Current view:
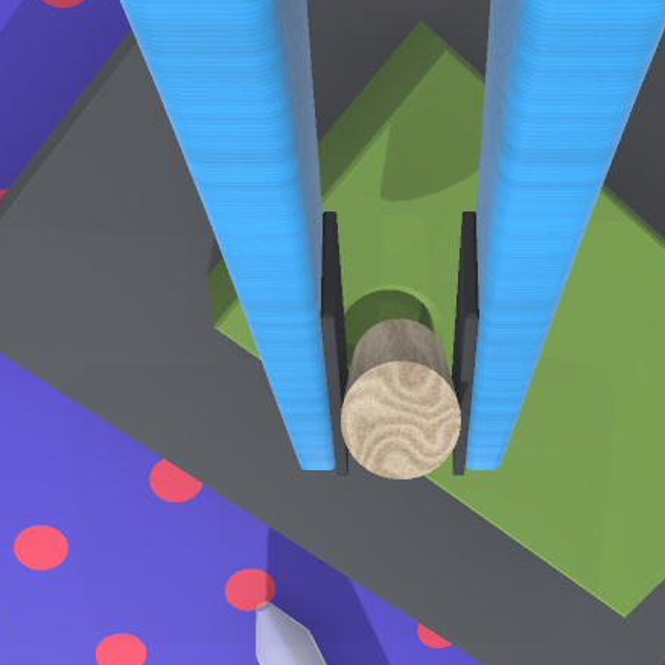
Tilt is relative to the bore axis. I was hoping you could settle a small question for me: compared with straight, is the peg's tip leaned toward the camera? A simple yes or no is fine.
No
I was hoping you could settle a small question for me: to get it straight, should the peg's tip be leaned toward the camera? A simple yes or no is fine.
Yes
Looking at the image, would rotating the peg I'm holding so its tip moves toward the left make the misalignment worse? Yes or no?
No
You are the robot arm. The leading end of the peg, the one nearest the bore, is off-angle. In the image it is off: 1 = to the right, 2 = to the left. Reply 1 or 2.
1
